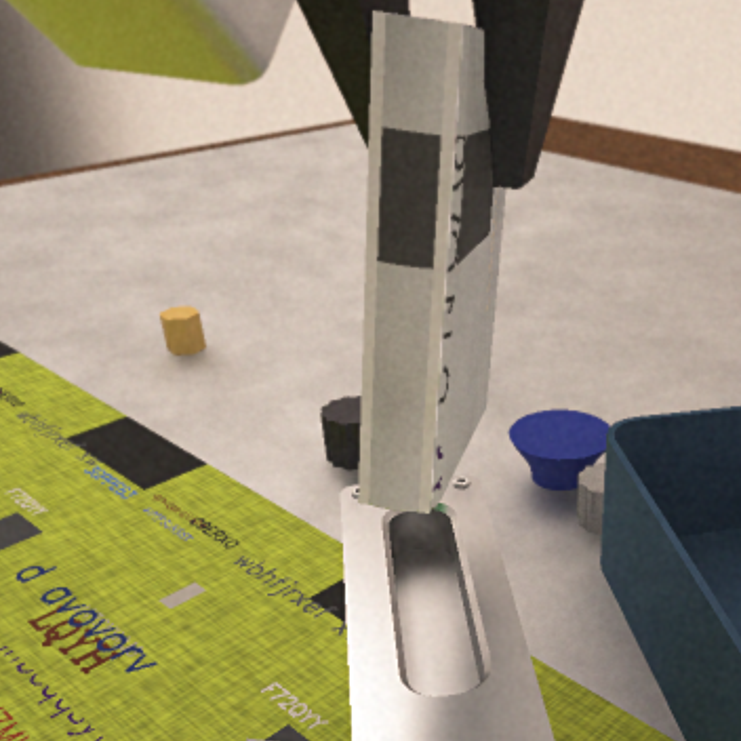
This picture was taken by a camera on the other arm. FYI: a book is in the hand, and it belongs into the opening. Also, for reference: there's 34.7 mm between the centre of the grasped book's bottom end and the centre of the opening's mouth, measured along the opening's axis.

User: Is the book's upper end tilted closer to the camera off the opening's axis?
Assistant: No
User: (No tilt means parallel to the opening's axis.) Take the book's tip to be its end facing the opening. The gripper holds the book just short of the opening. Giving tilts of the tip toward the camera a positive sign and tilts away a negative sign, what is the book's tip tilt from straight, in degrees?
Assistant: +7°
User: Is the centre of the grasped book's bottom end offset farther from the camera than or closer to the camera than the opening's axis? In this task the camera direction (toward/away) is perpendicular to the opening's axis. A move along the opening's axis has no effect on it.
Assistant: Farther
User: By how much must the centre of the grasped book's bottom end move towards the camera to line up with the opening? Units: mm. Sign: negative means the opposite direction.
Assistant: 8
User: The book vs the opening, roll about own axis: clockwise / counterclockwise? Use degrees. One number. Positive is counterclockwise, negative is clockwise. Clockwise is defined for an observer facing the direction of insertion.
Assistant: -18
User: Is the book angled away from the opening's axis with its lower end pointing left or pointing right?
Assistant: Left
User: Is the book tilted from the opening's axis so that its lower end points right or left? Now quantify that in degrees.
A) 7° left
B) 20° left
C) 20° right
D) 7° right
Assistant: A
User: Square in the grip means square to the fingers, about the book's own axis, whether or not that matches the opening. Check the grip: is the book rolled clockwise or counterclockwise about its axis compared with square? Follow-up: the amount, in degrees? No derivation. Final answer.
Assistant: Counterclockwise, 16°
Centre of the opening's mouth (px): (431,585)
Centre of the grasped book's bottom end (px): (431,445)
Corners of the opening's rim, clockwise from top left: (386,508), (448,502), (489,684), (409,695)
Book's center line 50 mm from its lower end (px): (445,222)
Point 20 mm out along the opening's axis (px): (426,517)
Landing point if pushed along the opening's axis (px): (439,565)
